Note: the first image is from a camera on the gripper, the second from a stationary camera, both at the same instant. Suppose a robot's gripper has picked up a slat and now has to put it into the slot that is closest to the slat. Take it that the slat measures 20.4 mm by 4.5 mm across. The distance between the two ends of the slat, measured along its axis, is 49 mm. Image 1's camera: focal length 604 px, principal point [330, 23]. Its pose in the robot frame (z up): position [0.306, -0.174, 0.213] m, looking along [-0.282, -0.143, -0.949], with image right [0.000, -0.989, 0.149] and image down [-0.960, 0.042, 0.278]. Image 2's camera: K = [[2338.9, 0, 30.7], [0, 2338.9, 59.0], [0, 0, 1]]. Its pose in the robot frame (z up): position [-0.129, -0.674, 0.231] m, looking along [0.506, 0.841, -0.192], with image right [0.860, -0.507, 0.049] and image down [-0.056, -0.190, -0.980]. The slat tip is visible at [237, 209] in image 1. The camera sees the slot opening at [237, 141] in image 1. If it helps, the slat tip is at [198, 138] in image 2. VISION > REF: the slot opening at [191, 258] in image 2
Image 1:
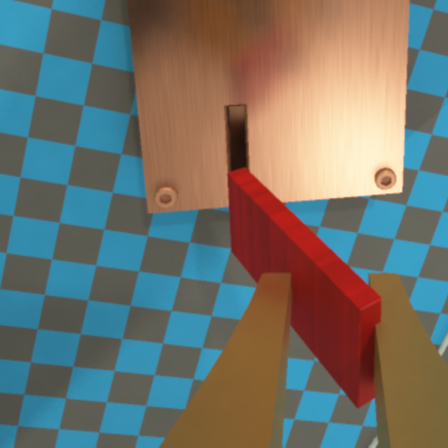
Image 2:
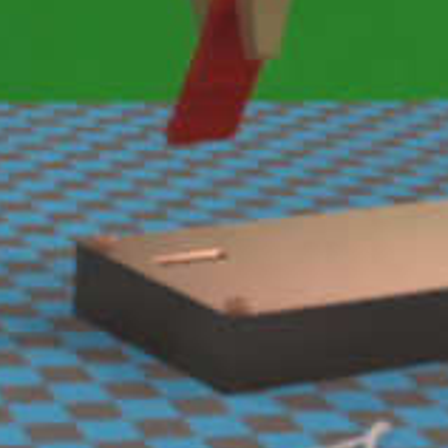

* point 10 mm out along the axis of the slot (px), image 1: [237, 158]
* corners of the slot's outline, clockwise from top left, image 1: [226, 107], [244, 106], [247, 173], [230, 174]
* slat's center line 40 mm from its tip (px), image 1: [338, 320]
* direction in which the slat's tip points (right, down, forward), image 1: [-0.56, -0.24, 0.79]
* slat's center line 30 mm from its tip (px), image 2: [231, 49]
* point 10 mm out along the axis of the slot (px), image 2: [193, 222]
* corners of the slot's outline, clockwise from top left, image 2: [154, 259], [217, 252], [227, 256], [164, 264]
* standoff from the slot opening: 33.3 mm
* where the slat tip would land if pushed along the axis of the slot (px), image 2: [190, 258]
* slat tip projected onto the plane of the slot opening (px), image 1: [237, 141]

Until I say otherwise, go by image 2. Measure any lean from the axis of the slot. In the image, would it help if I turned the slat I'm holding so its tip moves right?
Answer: Yes

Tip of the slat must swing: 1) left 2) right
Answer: 2

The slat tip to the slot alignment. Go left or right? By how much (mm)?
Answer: right, 0.1 mm

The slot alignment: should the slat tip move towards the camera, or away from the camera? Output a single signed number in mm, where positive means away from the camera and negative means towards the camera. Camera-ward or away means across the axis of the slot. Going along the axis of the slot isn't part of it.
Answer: 0.1

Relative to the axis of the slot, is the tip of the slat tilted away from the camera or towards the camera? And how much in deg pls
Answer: away, 22 degrees

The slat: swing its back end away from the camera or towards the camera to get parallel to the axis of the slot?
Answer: away

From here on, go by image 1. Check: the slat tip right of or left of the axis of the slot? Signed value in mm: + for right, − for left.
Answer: 0.0
